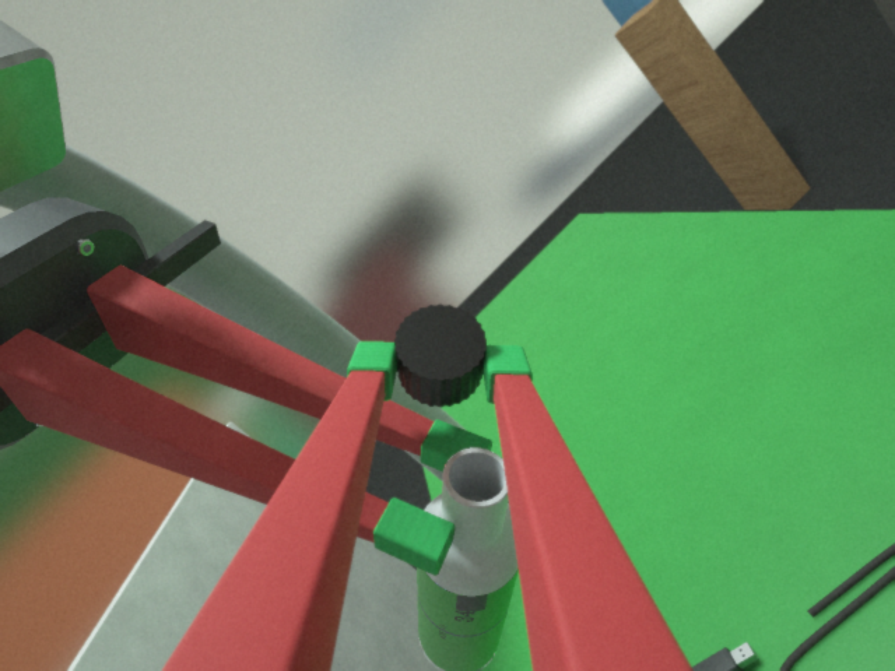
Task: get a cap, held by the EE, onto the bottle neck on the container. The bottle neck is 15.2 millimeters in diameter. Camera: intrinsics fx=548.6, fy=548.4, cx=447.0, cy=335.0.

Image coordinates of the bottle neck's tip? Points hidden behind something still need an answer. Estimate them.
(477, 476)

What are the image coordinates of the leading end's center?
(440, 369)

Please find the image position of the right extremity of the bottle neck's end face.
(511, 478)

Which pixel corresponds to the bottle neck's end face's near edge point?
(476, 507)

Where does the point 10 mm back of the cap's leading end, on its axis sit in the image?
(440, 347)

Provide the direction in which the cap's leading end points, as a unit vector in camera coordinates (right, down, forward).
[-0.02, 0.58, 0.82]

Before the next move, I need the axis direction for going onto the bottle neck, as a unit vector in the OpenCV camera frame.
[-0.03, 0.73, 0.69]

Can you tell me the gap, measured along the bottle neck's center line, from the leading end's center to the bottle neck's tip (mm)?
3.2 mm

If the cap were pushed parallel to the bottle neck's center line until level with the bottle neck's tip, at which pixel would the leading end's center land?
(440, 378)

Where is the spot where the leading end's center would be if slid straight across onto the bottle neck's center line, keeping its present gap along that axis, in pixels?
(478, 467)

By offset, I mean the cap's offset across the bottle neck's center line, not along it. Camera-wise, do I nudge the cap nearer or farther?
nearer

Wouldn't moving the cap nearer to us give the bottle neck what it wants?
Yes

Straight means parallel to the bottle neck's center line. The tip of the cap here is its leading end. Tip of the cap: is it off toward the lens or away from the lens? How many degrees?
Away from the lens, 11°

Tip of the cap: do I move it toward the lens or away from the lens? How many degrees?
Toward the lens, 11°
